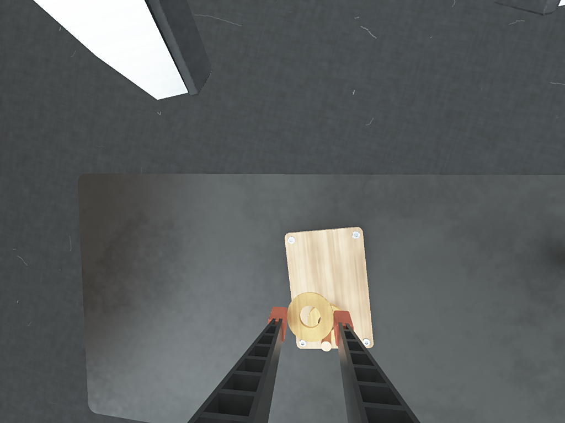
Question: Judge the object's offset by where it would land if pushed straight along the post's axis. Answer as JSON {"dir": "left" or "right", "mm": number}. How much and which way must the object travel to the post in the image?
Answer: {"dir": "right", "mm": 12.0}
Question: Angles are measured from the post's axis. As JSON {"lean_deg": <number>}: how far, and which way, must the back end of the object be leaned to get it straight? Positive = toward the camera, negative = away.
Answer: {"lean_deg": -13}
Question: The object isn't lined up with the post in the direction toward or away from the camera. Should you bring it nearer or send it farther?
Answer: Farther
